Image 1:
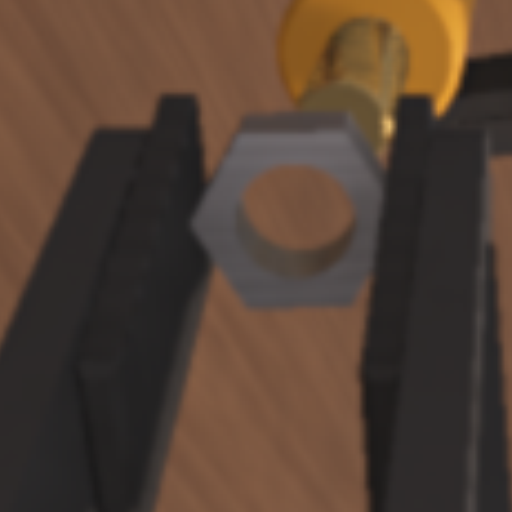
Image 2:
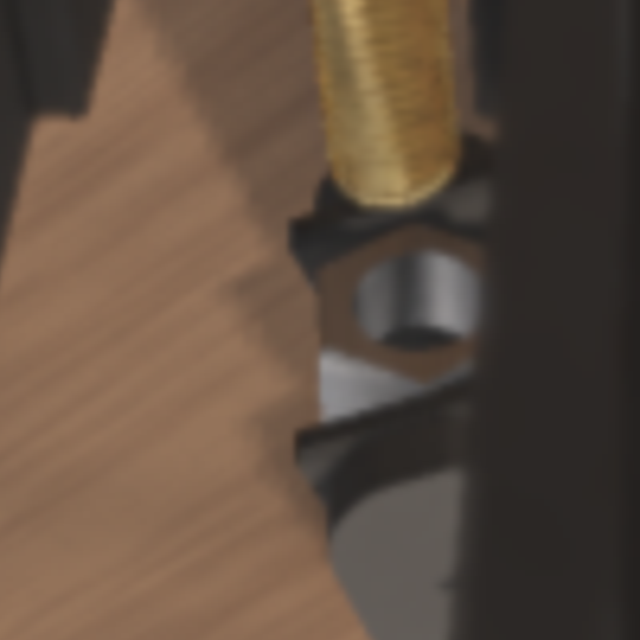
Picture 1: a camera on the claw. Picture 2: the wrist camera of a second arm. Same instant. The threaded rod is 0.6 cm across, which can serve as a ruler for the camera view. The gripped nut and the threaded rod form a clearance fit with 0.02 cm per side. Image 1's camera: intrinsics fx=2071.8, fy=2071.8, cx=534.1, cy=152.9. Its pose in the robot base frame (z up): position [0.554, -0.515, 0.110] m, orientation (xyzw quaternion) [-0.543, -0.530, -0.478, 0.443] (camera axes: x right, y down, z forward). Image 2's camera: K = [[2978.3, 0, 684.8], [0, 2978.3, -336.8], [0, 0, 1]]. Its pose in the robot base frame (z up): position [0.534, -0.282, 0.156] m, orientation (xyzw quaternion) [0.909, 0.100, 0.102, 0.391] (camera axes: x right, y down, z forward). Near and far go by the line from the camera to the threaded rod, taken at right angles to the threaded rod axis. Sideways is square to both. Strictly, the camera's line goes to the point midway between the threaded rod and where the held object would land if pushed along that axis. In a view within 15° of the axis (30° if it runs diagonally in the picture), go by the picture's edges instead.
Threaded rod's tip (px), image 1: x=341, y=127
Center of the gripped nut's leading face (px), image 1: x=300, y=195
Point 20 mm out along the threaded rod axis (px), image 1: x=300, y=237
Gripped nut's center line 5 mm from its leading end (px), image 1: x=295, y=221
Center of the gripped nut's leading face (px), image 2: x=418, y=301
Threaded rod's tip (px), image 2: x=393, y=157
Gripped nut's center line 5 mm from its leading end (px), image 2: x=420, y=372
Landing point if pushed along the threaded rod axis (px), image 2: x=403, y=139
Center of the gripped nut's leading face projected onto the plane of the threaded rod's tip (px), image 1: x=324, y=135

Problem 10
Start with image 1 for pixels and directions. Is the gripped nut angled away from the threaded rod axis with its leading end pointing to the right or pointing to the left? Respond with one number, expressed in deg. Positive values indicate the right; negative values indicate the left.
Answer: -3

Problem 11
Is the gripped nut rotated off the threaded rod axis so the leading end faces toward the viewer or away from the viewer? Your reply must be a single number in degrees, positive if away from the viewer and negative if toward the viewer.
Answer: 4

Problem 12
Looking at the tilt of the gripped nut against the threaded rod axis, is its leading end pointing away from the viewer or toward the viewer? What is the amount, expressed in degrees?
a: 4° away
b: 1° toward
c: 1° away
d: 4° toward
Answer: a

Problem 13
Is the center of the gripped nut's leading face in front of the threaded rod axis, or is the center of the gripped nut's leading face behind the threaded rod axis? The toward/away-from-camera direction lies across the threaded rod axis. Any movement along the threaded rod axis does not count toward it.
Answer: Behind

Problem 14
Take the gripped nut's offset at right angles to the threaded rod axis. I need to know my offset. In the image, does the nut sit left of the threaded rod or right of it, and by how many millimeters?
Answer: Left of it, 0.8 mm

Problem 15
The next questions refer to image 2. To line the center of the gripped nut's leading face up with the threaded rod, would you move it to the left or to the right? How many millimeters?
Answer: 0.5 mm left
